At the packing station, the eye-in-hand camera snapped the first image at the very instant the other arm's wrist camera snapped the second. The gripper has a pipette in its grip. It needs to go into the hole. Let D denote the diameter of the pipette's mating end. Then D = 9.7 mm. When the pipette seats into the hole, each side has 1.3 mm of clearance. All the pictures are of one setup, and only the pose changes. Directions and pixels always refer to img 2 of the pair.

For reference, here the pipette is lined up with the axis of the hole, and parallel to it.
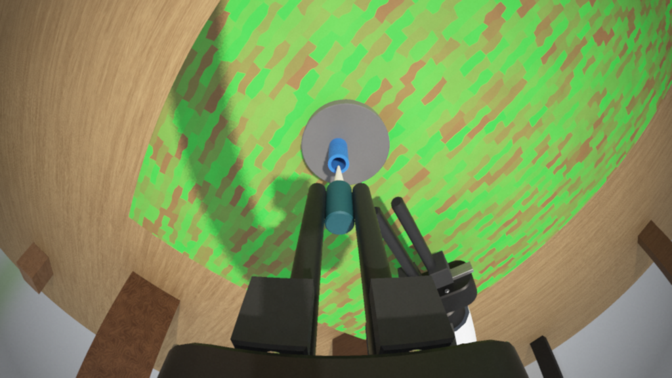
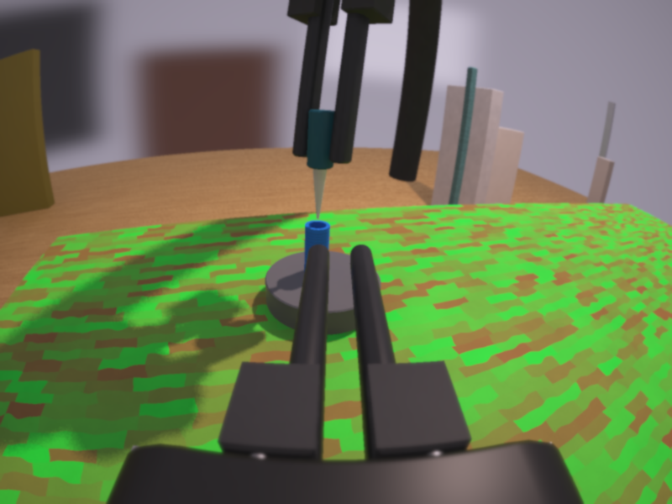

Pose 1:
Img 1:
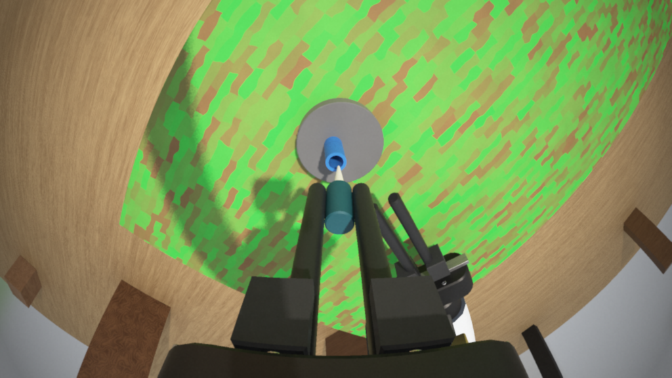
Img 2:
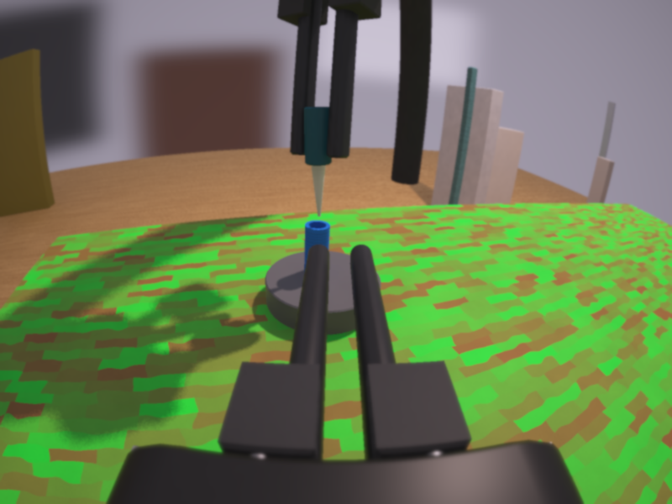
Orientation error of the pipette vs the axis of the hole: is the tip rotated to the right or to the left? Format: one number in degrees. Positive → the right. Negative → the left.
3

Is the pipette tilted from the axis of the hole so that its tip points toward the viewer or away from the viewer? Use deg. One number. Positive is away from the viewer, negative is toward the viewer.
-2

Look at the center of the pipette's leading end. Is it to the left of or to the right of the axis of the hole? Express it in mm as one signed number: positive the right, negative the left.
1
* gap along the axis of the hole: 7 mm

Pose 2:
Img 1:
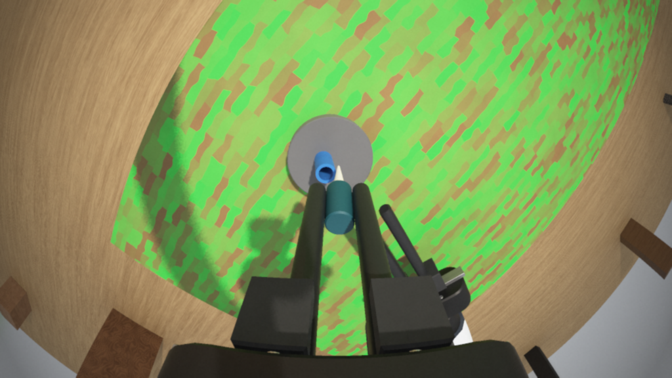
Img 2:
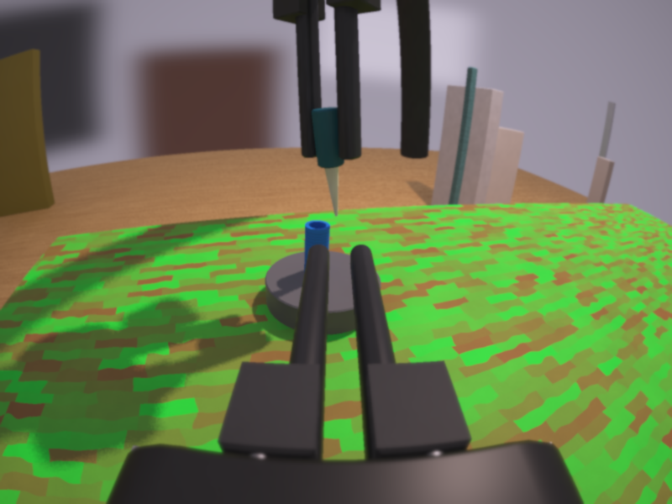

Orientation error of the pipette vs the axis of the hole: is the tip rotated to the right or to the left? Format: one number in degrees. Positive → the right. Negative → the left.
9

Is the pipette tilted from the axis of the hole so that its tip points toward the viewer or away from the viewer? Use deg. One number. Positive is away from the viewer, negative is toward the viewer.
3

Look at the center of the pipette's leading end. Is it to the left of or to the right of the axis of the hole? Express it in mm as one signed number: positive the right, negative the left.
13
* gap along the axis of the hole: 7 mm
